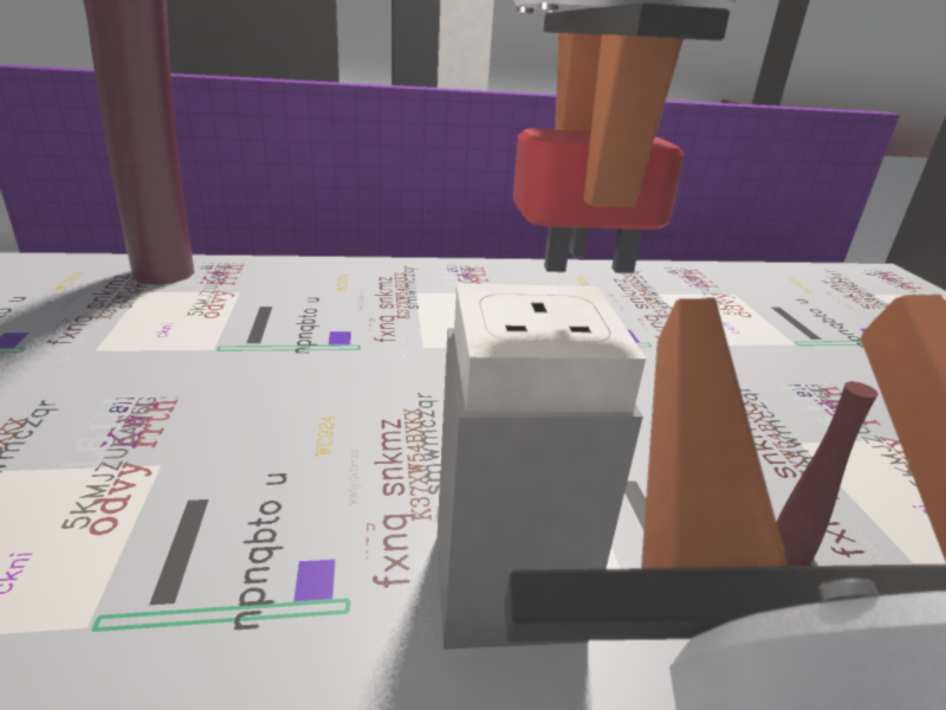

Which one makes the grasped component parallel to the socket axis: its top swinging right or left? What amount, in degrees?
Right, 1°

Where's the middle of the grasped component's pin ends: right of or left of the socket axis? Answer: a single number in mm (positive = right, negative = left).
10.1

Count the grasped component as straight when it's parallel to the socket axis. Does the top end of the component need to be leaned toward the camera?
Yes

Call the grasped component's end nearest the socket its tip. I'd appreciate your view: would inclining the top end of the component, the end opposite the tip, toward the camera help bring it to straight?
Yes

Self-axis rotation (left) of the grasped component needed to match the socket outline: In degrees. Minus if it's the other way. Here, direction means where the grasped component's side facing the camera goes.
0

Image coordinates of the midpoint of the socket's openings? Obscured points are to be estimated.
(542, 316)

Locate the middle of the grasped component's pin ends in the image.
(581, 261)

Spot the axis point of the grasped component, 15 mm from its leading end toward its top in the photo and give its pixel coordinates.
(587, 216)

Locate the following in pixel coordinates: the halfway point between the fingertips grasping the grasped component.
(589, 188)

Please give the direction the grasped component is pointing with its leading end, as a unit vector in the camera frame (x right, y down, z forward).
[-0.06, 0.89, 0.46]

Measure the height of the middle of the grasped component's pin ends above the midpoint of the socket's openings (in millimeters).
22.4 mm

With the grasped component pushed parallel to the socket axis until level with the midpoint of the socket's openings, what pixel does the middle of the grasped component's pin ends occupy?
(571, 322)

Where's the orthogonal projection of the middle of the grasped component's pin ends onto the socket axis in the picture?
(551, 256)
